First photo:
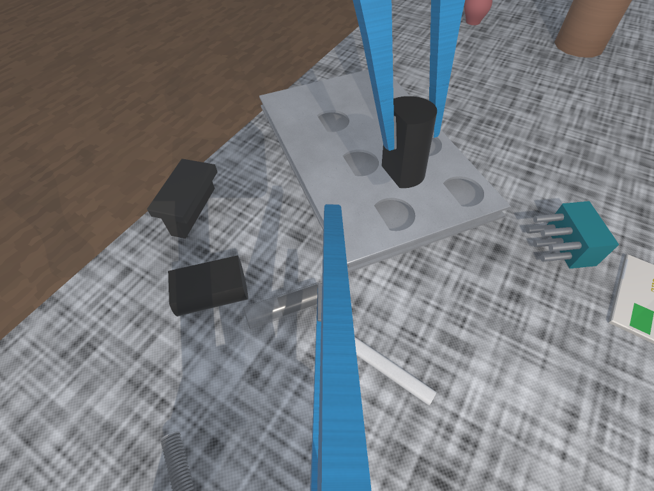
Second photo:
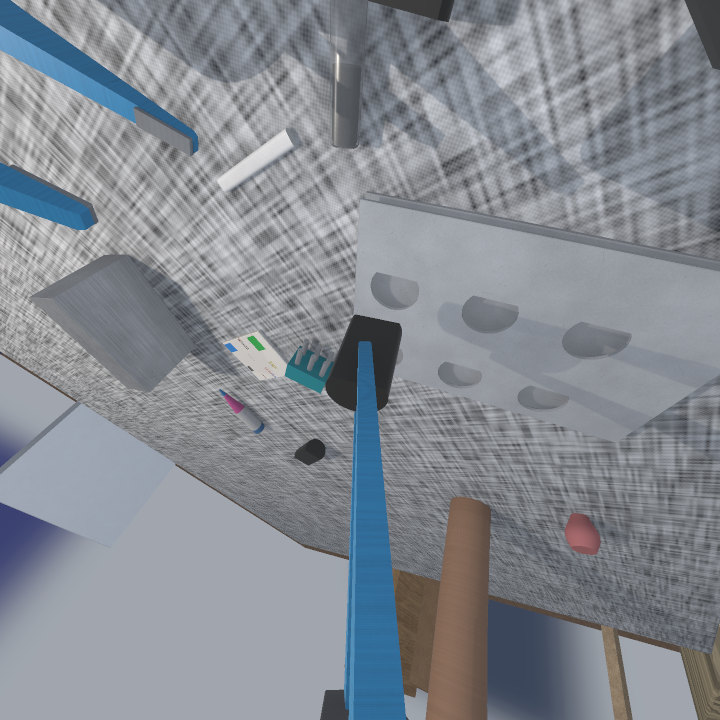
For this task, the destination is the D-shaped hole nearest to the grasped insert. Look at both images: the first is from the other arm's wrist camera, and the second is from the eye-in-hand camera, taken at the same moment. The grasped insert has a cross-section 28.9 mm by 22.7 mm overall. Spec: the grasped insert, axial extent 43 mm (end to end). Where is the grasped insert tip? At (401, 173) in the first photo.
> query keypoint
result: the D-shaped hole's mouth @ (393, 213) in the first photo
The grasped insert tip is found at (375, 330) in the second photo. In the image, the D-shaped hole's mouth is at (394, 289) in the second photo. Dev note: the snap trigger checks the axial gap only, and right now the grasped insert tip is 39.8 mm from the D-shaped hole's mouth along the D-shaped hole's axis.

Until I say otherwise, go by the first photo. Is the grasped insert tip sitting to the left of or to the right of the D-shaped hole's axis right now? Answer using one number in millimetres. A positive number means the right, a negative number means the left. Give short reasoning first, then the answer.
Tip at (401, 173), D-shaped hole at (393, 213)
Gap along the axis ≈ 39.8 mm
Pushed straight in, it lands at (393, 214)
Its miss has a component of 0.1 px to the right
Scale that way ≈ 1.41 px/mm
Offset = 0.1 / 1.41 = 0.1 mm
=> 0.1
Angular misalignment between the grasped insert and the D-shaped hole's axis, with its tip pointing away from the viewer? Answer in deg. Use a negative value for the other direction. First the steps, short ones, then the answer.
If it were straight, the grasped insert would be seen about 47° from end-on
It's seen about 51° from end-on
Its rear end leans 51 - 47 = 4° away from the viewer, so its tip points toward the viewer
=> -4
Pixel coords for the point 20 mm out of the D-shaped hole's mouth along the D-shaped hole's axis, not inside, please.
(397, 194)
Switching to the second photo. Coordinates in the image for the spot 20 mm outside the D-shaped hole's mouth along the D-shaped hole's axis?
(385, 308)
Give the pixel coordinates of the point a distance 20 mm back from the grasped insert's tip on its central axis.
(367, 356)
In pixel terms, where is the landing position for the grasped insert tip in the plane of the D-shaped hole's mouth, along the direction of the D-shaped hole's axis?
(394, 289)
